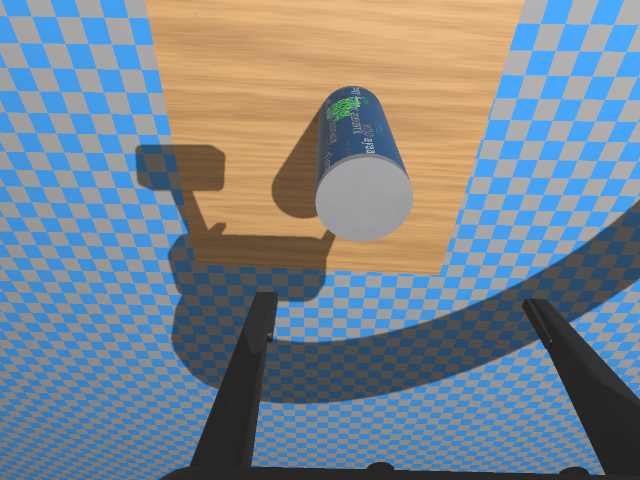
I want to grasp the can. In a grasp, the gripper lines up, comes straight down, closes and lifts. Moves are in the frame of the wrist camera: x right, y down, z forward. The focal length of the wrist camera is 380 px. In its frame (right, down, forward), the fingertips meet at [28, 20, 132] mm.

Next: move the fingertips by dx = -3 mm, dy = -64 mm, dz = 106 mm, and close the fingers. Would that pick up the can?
Yes

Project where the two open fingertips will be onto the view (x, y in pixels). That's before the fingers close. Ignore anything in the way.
[292, 169] and [427, 172]
